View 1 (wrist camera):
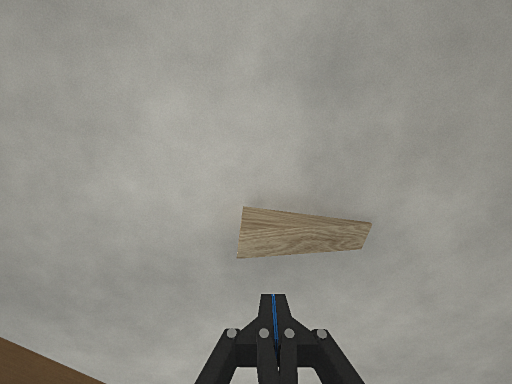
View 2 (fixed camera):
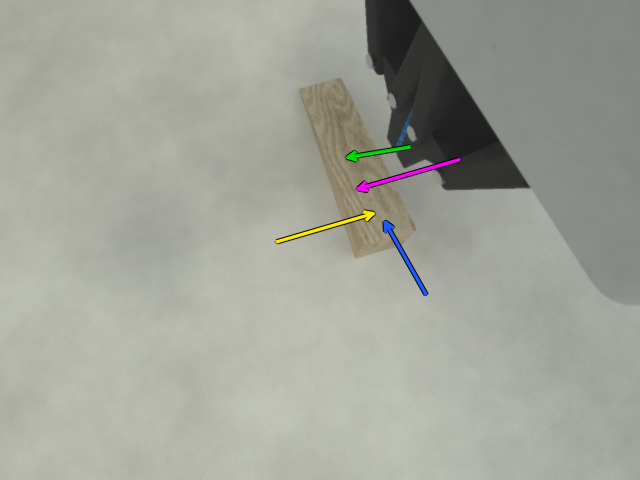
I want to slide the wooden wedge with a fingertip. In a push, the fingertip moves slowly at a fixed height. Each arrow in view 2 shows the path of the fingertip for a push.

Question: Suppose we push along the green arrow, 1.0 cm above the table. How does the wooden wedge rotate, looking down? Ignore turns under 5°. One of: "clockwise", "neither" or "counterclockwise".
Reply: counterclockwise
